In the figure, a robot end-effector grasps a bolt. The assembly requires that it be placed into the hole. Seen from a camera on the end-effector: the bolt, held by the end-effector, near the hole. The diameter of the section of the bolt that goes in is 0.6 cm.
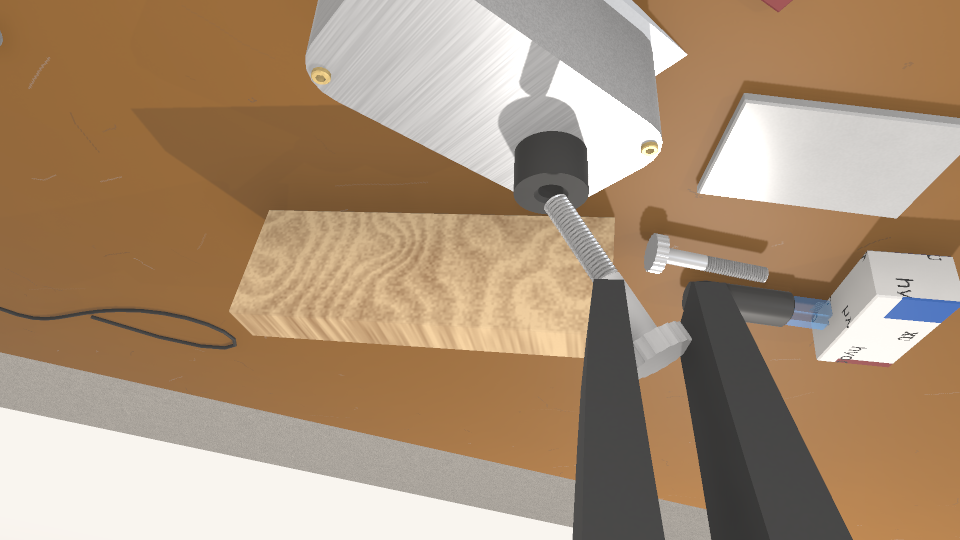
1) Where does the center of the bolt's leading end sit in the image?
(554, 202)
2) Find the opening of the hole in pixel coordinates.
(551, 194)
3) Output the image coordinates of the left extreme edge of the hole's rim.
(537, 194)
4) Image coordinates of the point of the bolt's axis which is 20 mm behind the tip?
(600, 269)
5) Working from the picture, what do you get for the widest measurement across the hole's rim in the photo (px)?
26
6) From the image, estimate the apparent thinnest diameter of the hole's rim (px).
14
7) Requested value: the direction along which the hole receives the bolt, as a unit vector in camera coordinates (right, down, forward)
[0.05, -0.89, 0.45]
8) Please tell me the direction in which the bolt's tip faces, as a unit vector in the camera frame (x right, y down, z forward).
[-0.44, -0.77, 0.46]
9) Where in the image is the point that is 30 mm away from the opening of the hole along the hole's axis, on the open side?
(551, 309)
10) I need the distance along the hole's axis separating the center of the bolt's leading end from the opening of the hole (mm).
5.7
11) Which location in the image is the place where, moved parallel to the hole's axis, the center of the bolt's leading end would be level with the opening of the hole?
(554, 181)
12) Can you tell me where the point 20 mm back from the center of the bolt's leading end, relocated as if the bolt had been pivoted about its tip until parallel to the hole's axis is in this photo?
(555, 280)
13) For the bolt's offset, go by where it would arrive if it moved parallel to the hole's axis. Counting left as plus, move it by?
0.9 mm
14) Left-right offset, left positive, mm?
-0.9 mm
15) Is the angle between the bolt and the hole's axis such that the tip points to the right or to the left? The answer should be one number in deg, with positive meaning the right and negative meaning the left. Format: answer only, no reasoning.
-29
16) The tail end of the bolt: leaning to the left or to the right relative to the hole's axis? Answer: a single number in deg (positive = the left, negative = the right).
-29
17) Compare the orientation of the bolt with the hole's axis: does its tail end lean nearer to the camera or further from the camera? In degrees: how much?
1° nearer
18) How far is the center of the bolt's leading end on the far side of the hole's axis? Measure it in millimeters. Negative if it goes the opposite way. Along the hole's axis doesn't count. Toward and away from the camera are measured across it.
-5.3
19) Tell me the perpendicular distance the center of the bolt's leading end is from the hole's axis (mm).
5.4
